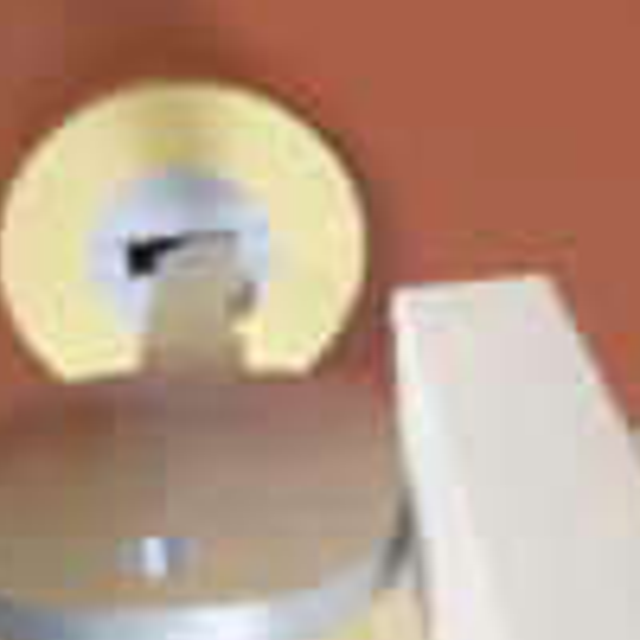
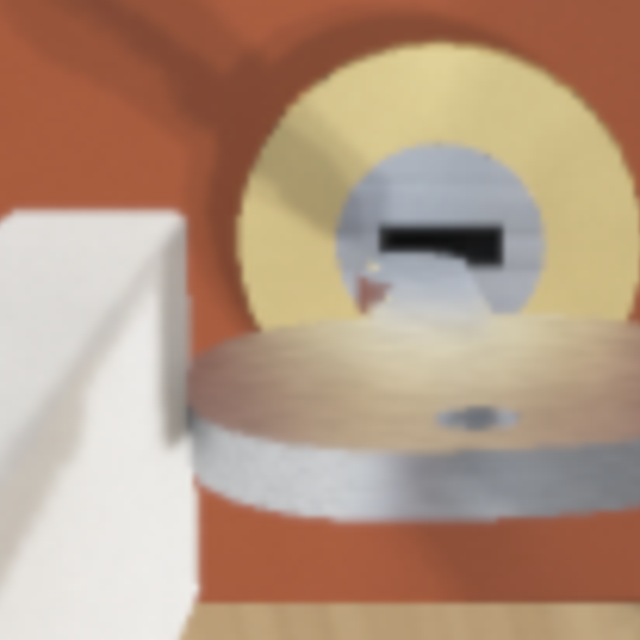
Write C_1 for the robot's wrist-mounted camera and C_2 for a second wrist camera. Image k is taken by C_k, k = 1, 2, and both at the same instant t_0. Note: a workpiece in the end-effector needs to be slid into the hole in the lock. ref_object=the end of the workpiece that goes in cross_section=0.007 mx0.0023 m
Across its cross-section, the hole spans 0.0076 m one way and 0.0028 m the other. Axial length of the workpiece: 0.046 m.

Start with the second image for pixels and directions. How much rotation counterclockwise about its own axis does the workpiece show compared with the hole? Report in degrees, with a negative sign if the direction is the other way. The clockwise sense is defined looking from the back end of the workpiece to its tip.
0

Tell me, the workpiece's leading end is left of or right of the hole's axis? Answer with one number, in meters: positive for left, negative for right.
+0.0023

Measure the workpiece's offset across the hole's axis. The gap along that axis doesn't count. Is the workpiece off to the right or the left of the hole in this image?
The left

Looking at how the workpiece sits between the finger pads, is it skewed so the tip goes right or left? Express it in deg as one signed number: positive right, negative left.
-8
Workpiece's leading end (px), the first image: (215, 250)
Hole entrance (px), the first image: (181, 253)
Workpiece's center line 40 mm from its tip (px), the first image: (160, 572)
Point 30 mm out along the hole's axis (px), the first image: (209, 475)
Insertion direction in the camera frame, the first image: [-0.02, -0.39, 0.92]
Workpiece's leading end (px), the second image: (401, 269)
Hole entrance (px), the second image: (440, 245)
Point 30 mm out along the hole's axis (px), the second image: (415, 362)
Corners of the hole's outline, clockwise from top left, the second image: (379, 223), (501, 223), (501, 268), (379, 267)
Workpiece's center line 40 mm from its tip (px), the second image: (475, 446)
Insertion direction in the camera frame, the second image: [0.00, -0.22, 0.97]
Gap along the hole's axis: 0.0021 m
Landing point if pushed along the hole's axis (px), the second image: (403, 261)
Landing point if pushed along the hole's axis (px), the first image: (213, 236)
